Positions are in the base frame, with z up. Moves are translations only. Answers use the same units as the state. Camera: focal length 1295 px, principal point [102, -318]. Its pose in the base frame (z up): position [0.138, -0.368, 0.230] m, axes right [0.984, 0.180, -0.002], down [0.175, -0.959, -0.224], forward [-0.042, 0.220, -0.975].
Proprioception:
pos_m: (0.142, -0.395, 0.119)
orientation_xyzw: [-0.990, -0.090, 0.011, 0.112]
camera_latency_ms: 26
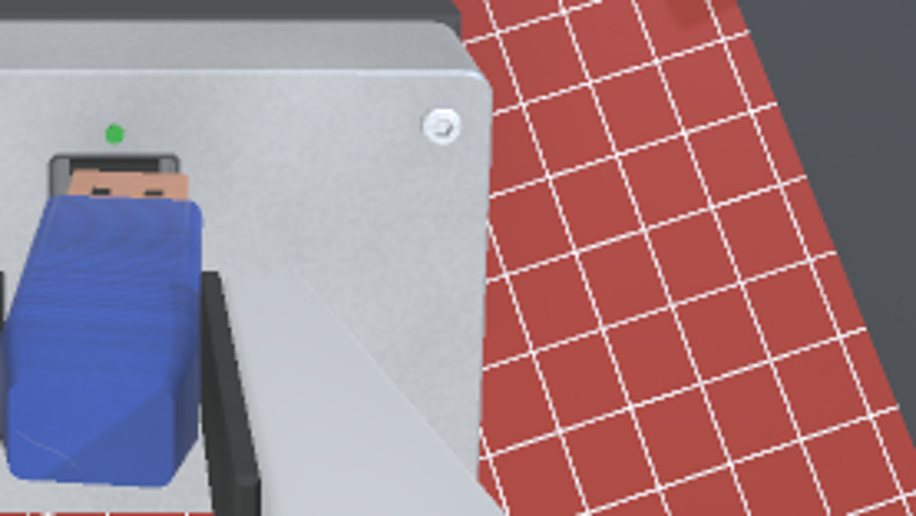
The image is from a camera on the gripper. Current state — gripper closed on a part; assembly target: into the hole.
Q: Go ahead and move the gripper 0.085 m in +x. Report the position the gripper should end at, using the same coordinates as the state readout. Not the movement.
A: (0.227, -0.395, 0.119)
